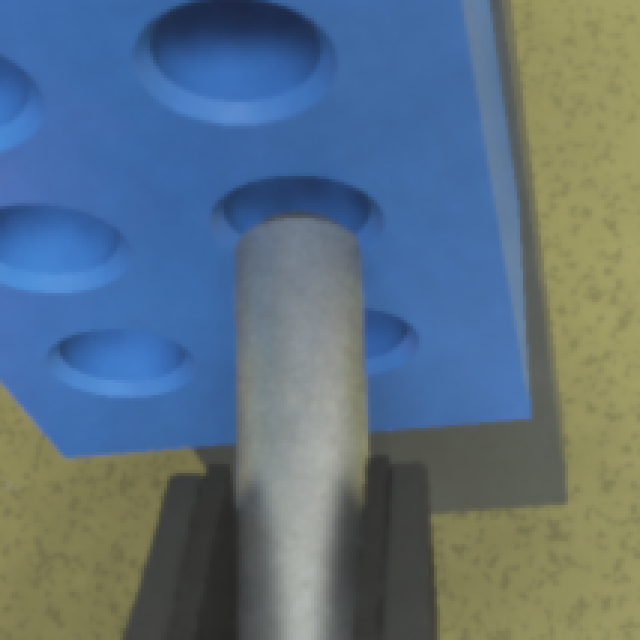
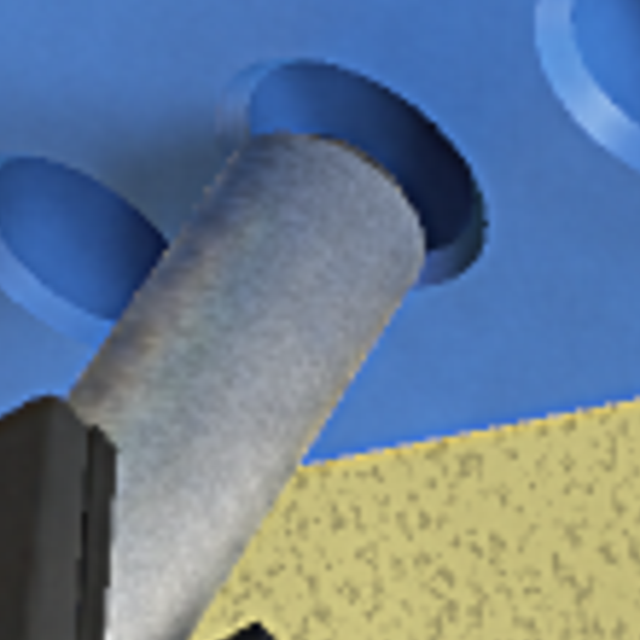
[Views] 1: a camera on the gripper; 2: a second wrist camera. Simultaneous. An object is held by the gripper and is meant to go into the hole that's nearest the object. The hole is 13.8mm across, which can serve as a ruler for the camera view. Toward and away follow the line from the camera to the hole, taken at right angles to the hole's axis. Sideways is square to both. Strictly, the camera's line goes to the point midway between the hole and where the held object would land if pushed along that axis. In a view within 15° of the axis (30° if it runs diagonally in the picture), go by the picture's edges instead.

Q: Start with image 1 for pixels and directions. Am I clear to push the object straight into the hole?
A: Yes. It's lined up and straight, so slide it straight in.
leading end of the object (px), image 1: [297, 234]
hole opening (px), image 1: [297, 224]
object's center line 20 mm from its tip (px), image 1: [302, 428]
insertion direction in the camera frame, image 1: [-0.02, -0.94, 0.34]
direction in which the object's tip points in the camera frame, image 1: [-0.03, -0.94, 0.34]
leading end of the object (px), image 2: [341, 191]
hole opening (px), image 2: [349, 175]
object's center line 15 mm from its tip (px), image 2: [210, 390]
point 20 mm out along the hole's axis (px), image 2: [169, 439]
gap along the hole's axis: 1.2 mm
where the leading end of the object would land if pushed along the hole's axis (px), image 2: [351, 176]
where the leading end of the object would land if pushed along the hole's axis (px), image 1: [297, 223]
